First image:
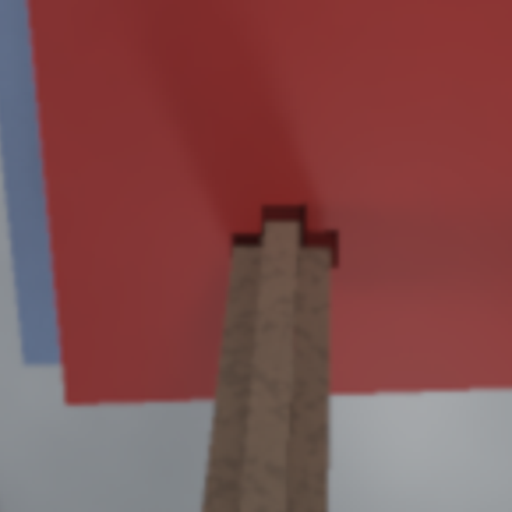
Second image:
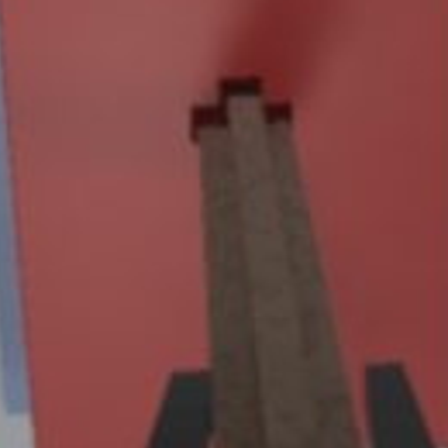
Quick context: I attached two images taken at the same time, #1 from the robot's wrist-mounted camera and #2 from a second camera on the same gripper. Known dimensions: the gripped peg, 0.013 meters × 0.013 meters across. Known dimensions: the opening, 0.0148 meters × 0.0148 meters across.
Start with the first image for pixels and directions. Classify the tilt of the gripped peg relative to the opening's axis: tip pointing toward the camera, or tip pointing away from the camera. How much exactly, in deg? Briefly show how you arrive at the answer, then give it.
If it were straight, the gripped peg would be seen about 35° from end-on
It's seen about 40° from end-on
Its rear end leans 40 - 35 = 5° away from the camera, so its tip points toward the camera
Answer: 5 degrees toward
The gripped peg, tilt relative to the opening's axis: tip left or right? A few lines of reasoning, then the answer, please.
Tip at [282, 261]
30 mm back along its center line: [270, 441]
If it were straight, that would be at [294, 421]
The difference has a component of 25.4 px left
At about 9.05 px/mm, that's 25.4 / 9.05 = 2.8 mm
Its rear end leans asin(2.8 / 30) = 5° that way, so its tip points right
Answer: right
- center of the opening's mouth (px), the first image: [285, 251]
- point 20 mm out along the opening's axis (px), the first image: [293, 346]
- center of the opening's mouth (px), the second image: [241, 123]
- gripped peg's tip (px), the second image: [244, 140]
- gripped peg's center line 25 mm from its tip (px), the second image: [257, 238]
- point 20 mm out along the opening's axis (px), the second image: [237, 210]
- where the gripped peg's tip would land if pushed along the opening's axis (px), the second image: [245, 127]
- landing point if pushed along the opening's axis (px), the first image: [281, 247]
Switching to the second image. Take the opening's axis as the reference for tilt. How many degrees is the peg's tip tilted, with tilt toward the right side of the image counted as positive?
-5°
